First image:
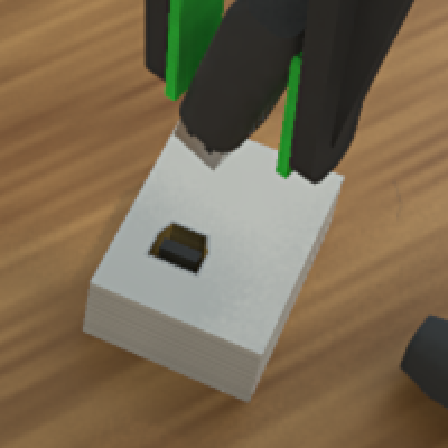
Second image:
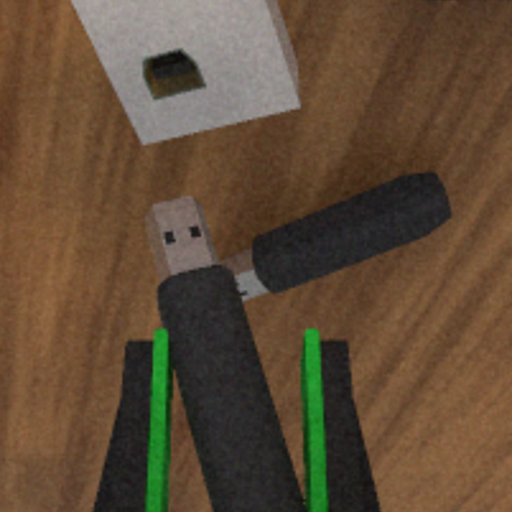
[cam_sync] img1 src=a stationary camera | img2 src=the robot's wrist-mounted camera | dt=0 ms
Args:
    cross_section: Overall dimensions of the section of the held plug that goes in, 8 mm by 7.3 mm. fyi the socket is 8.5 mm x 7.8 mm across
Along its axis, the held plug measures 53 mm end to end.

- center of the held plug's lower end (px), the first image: (209, 136)
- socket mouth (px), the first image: (181, 246)
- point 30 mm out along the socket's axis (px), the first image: (206, 125)
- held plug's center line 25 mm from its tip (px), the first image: (241, 79)
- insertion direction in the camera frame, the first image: [-0.03, 0.69, 0.72]
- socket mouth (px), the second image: (171, 73)
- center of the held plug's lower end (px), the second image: (173, 212)
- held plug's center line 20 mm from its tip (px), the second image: (209, 342)
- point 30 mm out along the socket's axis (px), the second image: (159, 202)
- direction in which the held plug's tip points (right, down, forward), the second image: [-0.27, -0.84, 0.47]
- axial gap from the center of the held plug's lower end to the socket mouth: 30.3 mm
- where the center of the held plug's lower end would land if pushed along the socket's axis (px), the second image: (182, 81)
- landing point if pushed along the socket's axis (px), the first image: (183, 259)
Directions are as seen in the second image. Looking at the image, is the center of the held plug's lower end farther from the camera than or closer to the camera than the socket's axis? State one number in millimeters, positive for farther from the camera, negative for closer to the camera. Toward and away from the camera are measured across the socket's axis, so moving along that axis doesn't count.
1.4
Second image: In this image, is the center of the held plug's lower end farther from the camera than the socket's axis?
yes
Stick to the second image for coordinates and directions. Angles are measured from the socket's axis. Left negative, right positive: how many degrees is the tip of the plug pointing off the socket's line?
-17.2°
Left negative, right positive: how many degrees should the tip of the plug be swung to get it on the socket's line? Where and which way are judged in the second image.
17.2°
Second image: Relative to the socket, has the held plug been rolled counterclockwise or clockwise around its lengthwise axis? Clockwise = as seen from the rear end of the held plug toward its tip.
clockwise
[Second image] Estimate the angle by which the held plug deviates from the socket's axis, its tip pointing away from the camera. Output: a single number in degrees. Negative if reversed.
-13.6
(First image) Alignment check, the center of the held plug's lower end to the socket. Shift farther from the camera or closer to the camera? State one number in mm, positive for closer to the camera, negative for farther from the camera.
-2.3
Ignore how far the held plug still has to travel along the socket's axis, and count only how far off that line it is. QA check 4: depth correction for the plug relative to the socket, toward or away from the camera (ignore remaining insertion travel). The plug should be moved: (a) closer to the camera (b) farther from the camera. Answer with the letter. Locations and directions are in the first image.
b
